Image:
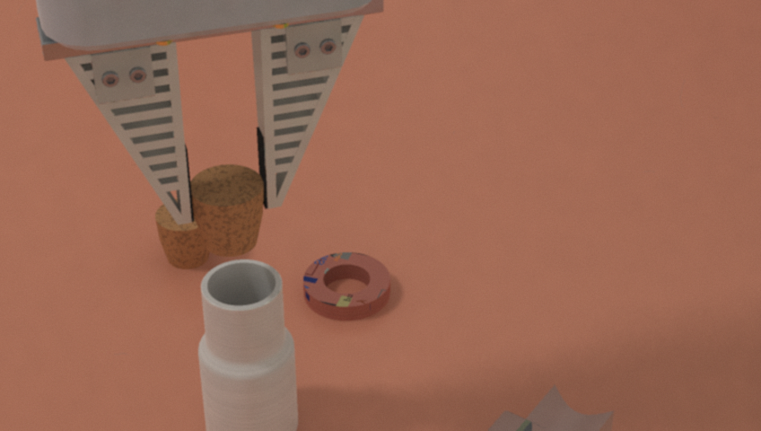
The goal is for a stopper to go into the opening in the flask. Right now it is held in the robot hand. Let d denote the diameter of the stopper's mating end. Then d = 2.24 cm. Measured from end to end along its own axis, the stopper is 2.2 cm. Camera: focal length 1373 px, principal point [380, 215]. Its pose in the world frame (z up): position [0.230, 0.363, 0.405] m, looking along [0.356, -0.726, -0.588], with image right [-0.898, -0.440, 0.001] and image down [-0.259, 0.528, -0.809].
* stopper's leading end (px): [230, 240]
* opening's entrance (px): [241, 283]
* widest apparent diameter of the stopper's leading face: 53 px
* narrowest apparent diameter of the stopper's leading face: 31 px
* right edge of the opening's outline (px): [275, 280]
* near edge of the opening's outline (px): [243, 305]
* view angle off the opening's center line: 51°
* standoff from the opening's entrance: 18.4 mm
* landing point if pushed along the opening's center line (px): [234, 284]
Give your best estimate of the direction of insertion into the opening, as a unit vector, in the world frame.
[0.00, 0.00, -1.00]
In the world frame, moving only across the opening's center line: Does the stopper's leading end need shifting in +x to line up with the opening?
no
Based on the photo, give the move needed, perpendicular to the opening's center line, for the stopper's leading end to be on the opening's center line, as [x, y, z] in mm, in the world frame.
[-2.1, -1.4, 0.0]
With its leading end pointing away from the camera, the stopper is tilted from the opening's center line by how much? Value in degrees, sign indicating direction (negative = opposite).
0
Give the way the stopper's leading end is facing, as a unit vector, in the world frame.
[0.00, 0.00, -1.00]
